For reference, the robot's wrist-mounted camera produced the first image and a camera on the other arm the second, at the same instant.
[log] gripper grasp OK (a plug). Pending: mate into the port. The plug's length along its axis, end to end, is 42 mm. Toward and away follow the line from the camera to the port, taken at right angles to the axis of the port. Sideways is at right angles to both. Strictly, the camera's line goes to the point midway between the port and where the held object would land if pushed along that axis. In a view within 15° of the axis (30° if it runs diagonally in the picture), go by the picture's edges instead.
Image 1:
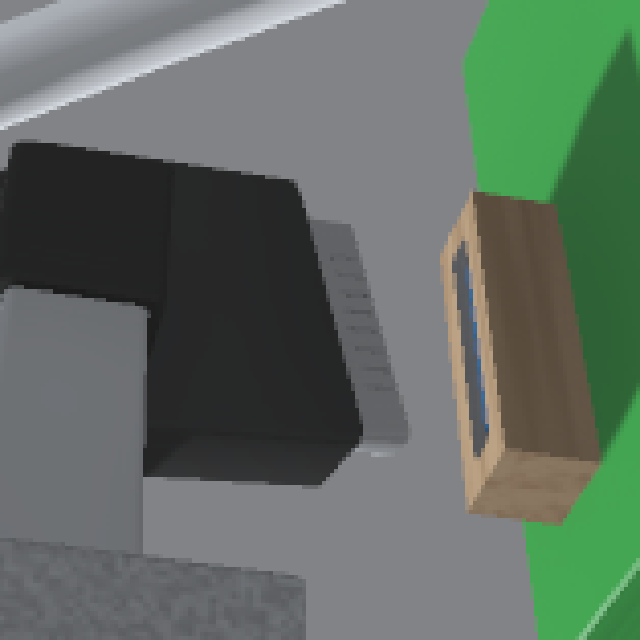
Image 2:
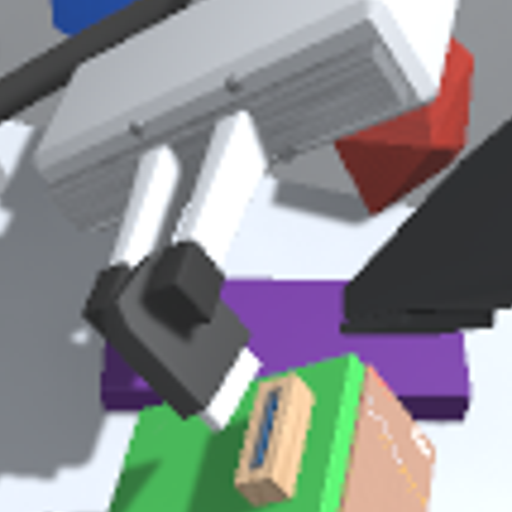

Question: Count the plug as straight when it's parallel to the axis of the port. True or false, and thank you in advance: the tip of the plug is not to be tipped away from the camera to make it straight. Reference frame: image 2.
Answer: False
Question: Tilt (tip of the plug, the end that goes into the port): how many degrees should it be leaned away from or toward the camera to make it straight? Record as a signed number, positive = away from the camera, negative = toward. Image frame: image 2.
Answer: 18°
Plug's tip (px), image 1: [370, 334]
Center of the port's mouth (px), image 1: [469, 343]
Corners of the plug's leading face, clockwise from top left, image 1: [351, 220], [413, 437], [391, 458], [332, 242]
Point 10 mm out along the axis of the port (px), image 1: [378, 329]
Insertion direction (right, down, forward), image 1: [0.98, 0.17, 0.14]
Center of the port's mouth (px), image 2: [265, 428]
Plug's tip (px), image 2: [238, 397]
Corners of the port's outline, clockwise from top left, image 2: [267, 390], [282, 386], [262, 468], [247, 471]
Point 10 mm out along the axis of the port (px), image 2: [244, 405]
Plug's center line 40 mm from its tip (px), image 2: [132, 284]
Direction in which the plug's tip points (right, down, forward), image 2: [0.69, 0.69, 0.24]
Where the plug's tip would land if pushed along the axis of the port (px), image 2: [262, 423]
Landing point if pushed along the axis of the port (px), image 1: [475, 350]
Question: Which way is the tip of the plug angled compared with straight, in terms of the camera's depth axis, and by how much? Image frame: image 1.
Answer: Away from the camera, 18°
